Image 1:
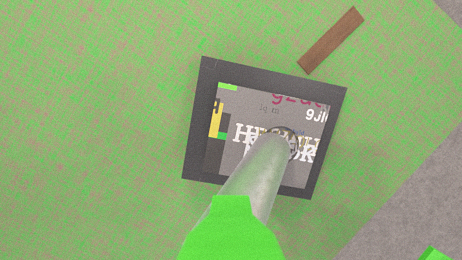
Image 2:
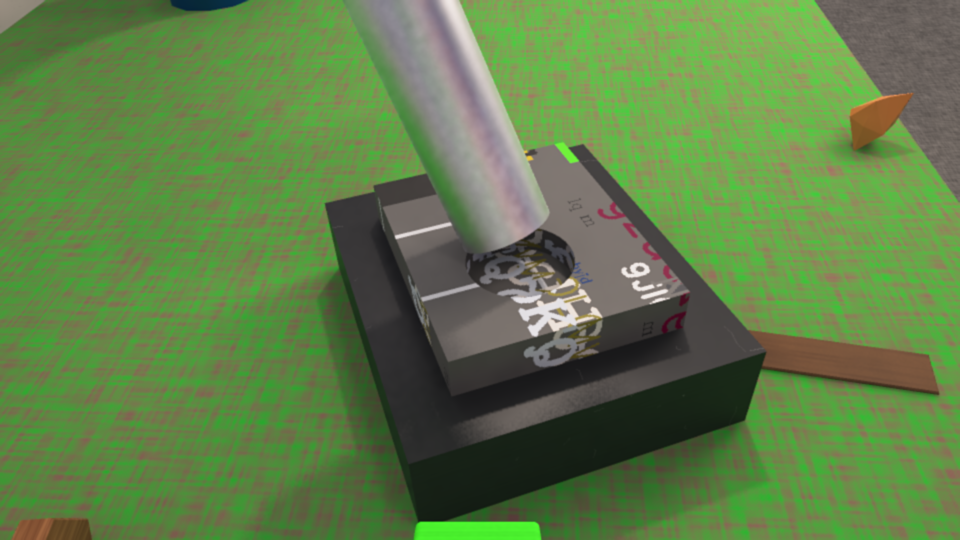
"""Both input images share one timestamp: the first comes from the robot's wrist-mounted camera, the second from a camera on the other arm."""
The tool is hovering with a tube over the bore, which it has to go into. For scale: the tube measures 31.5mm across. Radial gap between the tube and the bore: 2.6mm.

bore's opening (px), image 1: (278, 146)
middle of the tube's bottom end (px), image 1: (271, 149)
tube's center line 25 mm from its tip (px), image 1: (263, 165)
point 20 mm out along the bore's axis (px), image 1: (285, 154)
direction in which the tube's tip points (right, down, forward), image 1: [0.40, -0.38, 0.83]
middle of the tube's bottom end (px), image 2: (505, 229)
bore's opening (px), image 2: (520, 260)
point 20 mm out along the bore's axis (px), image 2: (519, 211)
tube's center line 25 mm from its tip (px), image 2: (475, 162)
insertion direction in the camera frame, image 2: [0.05, 0.75, 0.66]
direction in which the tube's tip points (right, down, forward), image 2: [0.41, 0.84, 0.35]
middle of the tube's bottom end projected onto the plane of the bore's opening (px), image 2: (506, 247)
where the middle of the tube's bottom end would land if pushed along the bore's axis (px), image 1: (269, 146)
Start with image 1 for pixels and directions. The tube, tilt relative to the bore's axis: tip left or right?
right
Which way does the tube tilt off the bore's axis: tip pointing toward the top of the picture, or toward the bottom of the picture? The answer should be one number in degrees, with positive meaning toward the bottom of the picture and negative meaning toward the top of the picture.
-9.8
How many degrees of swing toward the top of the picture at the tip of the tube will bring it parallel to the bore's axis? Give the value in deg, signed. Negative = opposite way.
-9.8
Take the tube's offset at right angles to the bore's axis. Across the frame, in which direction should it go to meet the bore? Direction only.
right
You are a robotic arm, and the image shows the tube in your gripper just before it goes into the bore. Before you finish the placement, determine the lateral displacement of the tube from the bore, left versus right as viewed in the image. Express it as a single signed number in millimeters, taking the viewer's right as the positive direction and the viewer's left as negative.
-8.3 mm
